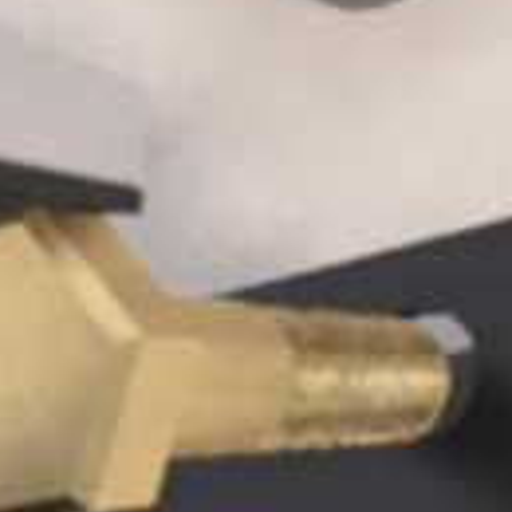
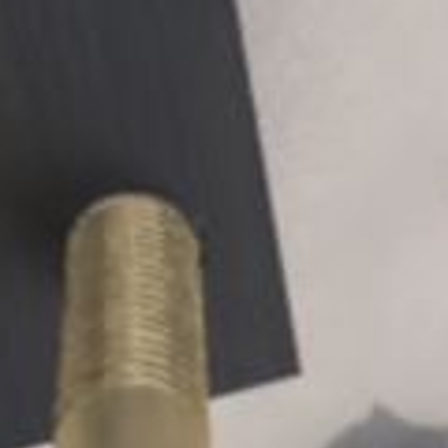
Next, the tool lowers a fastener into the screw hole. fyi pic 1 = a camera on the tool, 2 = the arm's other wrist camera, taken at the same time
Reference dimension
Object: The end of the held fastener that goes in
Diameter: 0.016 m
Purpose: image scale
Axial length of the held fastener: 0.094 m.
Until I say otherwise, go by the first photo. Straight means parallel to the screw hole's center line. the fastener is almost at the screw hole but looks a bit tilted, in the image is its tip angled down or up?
its tip is angled up.
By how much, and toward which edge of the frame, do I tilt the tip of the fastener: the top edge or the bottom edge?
7° toward the bottom edge
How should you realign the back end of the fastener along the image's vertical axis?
Tilt it up
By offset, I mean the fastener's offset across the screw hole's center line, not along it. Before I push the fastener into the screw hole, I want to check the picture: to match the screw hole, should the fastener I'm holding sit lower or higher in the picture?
higher
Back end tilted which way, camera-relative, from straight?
Toward the camera.
